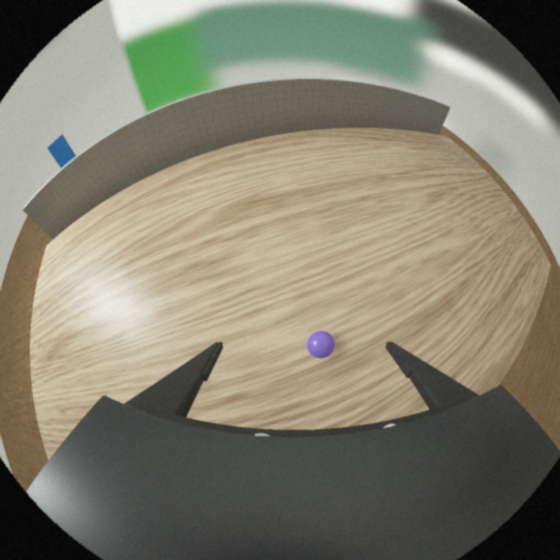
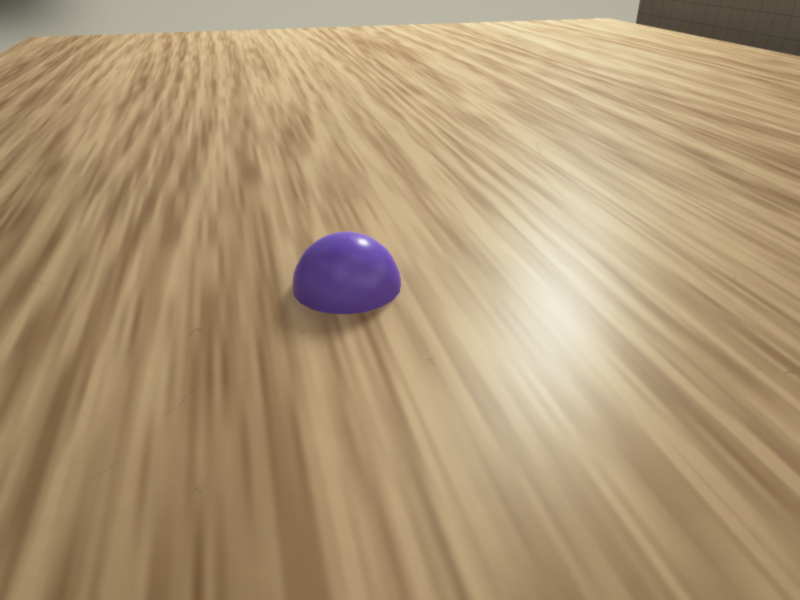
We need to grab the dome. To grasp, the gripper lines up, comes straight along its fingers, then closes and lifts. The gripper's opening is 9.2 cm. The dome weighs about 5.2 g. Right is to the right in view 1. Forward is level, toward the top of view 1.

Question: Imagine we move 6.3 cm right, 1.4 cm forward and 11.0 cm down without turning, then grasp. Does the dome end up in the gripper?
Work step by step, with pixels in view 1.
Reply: Open fingertips: [312, 344] and [389, 340]
Their height above the table: 1.1 cm
Way in: a finger hits the dome at [311, 346].
Answer: No.
